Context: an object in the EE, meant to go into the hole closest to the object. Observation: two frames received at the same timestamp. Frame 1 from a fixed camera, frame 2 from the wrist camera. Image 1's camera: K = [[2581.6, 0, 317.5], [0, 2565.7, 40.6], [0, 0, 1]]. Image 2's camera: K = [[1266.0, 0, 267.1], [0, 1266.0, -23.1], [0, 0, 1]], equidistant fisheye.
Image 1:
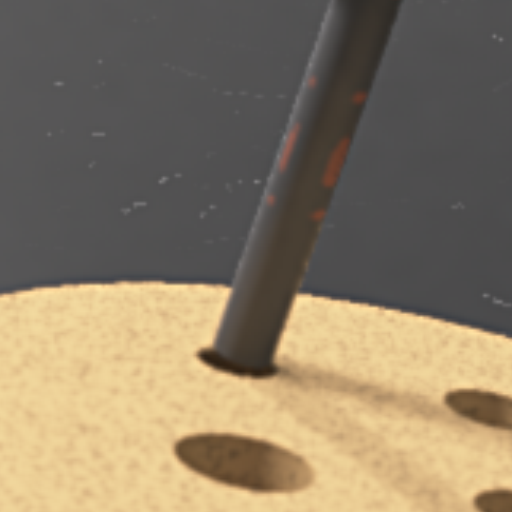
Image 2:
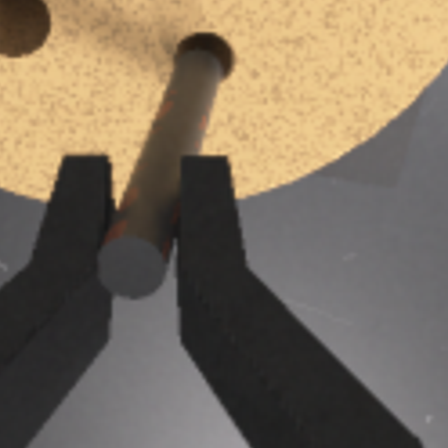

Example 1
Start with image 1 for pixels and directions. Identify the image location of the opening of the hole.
x=237, y=362
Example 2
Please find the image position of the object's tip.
x=243, y=350
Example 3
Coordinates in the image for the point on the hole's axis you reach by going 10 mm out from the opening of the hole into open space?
x=256, y=279
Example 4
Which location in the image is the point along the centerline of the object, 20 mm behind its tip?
x=297, y=195
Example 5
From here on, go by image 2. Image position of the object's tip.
x=198, y=72
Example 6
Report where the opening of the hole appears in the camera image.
x=204, y=59
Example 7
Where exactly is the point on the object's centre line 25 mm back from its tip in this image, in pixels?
x=178, y=129
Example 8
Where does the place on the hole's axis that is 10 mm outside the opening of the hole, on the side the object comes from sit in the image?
x=202, y=88
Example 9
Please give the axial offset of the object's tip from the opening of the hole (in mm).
0.7 mm
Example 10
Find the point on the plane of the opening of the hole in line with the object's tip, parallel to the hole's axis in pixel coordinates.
x=198, y=70
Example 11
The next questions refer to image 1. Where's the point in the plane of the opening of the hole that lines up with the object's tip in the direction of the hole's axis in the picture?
x=241, y=356
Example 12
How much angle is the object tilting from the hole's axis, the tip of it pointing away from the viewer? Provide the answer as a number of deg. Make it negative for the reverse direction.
+6
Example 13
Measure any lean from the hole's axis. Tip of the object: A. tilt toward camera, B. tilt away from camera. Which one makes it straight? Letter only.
A
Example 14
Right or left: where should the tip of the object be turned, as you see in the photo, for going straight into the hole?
right
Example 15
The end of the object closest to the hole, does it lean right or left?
It leans left.
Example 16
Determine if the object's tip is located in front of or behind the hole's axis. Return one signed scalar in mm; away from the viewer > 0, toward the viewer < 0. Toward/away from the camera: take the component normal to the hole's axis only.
+2.1
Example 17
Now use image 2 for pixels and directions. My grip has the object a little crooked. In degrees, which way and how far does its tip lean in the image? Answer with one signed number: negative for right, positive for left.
-5°
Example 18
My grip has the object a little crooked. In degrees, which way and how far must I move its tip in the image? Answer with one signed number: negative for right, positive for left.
5°
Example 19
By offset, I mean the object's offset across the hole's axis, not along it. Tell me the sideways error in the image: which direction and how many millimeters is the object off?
Left, 0.8 mm
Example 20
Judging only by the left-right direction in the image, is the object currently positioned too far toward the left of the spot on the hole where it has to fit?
Yes
